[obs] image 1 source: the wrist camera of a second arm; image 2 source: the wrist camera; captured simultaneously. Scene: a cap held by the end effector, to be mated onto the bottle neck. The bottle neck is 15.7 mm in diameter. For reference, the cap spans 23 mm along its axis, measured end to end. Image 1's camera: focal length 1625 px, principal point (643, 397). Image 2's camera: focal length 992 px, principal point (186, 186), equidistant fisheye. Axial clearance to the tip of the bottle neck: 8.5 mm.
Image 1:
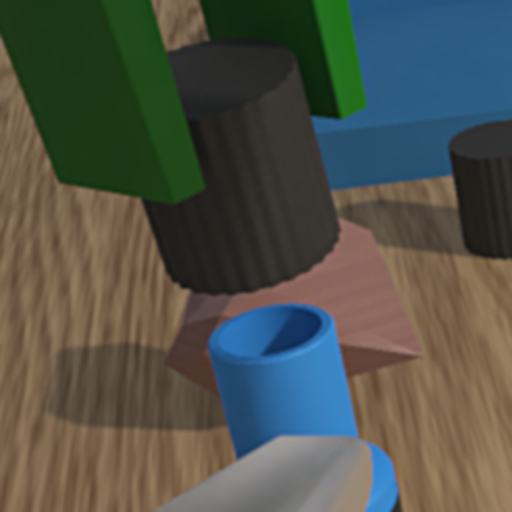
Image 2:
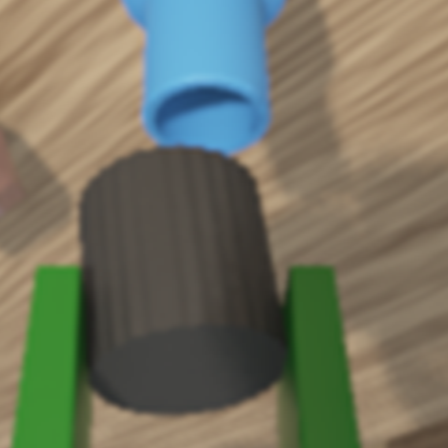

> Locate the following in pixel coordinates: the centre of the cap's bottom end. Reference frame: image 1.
(253, 247)
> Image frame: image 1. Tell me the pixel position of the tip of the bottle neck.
(270, 331)
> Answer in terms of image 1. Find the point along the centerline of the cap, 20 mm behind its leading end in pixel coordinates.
(209, 103)
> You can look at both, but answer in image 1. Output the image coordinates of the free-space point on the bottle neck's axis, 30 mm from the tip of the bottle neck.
(217, 102)
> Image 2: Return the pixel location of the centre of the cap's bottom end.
(168, 203)
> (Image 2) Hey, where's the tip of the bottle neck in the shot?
(206, 120)
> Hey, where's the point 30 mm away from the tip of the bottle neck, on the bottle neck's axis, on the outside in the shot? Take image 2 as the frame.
(210, 343)
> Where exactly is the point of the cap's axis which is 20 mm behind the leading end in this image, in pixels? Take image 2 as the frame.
(186, 348)
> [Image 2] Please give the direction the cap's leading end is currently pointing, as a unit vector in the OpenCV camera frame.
[-0.11, -0.79, 0.60]
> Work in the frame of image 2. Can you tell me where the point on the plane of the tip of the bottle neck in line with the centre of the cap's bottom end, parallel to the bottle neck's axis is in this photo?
(169, 146)
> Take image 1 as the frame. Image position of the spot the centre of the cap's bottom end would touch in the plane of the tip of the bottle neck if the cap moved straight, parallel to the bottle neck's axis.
(267, 307)
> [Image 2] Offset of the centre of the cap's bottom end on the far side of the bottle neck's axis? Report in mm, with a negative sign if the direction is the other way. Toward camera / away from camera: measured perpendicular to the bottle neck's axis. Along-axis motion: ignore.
5.3
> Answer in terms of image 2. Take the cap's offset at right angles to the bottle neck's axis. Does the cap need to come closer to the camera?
Yes.
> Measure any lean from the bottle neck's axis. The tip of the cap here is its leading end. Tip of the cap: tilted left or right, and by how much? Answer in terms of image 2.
Left by 6.1°
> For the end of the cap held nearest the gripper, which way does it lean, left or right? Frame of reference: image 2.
right
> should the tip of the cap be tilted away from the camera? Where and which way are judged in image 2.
no
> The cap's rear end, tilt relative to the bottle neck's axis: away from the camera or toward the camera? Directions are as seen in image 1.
toward
